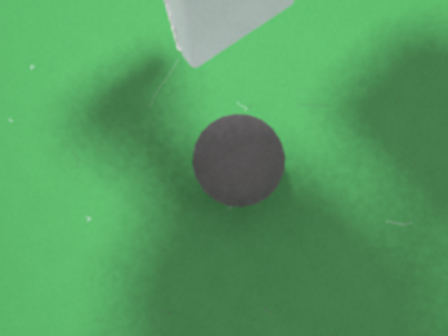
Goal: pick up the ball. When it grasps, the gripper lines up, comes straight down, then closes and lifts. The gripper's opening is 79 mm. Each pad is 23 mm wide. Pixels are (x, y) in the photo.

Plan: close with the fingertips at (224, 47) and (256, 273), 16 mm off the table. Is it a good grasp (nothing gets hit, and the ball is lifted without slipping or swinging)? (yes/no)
yes
